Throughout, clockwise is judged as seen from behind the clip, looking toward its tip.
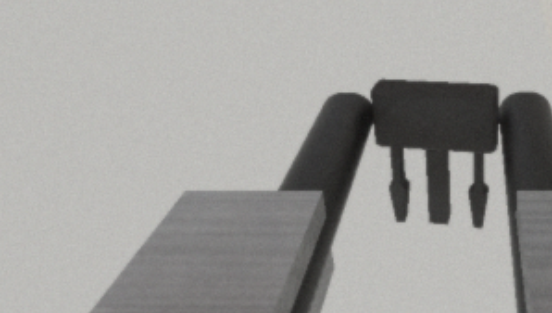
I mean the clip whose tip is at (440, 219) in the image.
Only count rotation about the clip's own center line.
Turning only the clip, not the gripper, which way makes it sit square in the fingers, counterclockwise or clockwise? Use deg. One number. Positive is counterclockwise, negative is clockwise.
6.5

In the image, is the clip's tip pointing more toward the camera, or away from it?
Away
